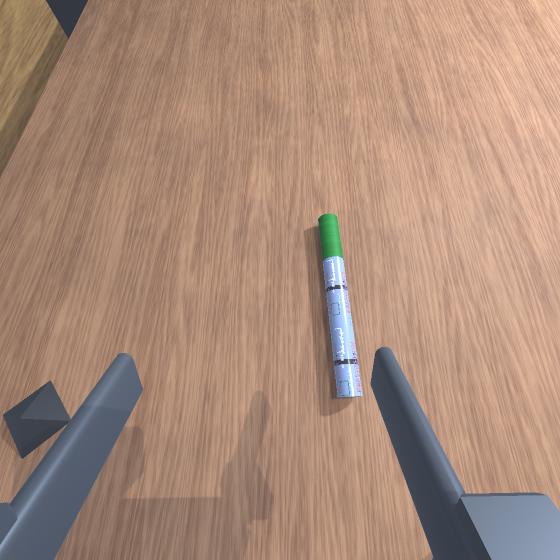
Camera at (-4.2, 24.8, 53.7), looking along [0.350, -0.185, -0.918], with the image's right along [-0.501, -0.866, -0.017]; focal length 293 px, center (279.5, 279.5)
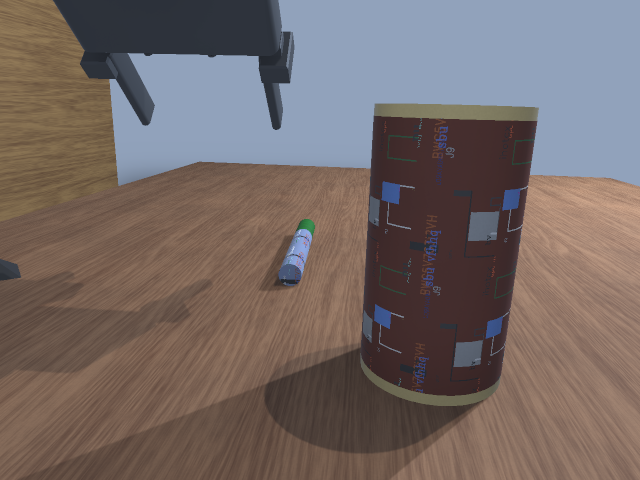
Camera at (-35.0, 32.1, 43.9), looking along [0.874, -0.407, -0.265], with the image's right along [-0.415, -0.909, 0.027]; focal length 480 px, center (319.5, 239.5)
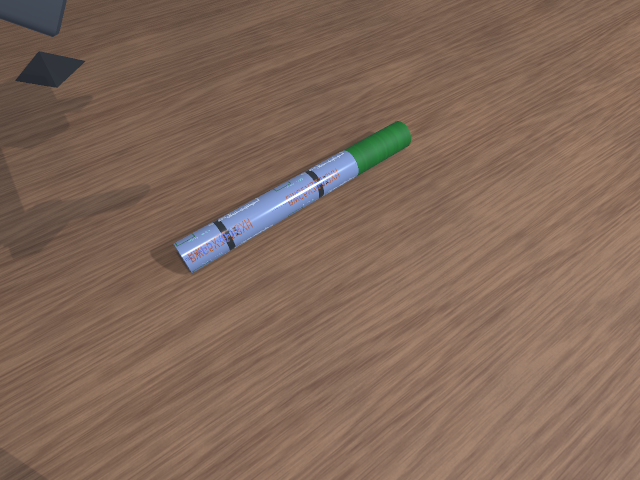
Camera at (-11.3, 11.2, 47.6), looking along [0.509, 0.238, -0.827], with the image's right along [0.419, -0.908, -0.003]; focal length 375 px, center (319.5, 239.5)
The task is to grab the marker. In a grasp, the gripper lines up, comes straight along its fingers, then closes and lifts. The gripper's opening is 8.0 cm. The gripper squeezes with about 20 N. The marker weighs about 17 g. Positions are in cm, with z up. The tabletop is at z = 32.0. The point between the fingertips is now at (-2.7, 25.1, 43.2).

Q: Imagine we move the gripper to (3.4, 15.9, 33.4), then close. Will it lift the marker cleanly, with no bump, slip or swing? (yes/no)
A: yes

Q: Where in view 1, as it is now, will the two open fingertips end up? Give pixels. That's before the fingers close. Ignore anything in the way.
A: (282, 253) and (385, 251)
